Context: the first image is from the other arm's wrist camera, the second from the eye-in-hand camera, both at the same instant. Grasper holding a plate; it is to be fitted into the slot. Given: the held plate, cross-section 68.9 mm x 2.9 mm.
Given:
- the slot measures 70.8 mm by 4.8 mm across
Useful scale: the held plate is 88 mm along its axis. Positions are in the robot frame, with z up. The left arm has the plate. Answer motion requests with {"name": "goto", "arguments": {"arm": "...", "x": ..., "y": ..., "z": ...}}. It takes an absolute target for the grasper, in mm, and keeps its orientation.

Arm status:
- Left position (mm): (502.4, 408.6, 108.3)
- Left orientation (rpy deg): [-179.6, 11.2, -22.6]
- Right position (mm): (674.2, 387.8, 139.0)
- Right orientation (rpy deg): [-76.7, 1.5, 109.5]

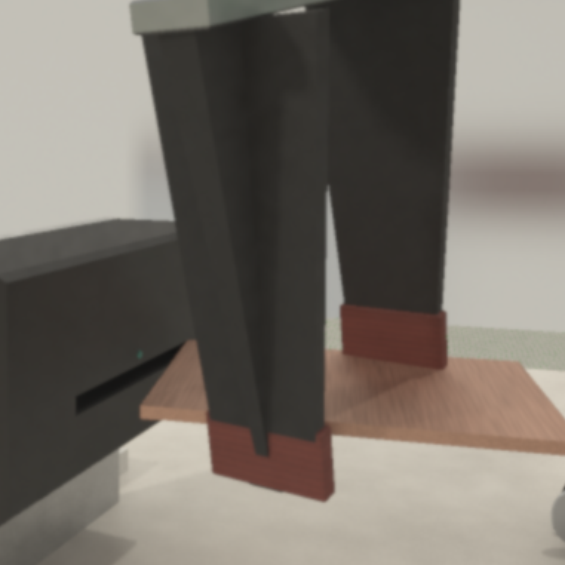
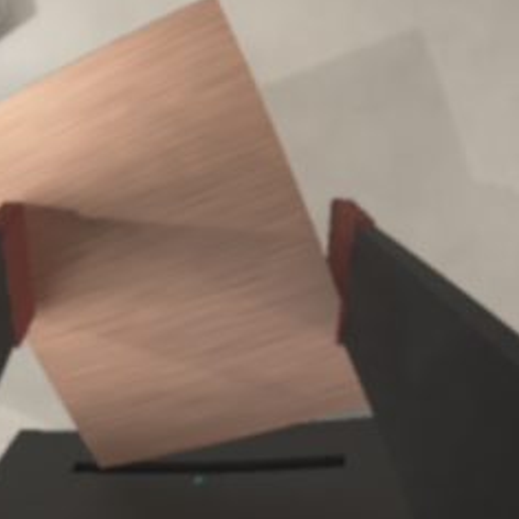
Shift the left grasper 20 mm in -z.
{"name": "goto", "arguments": {"arm": "left", "x": 502.4, "y": 408.6, "z": 88.3}}
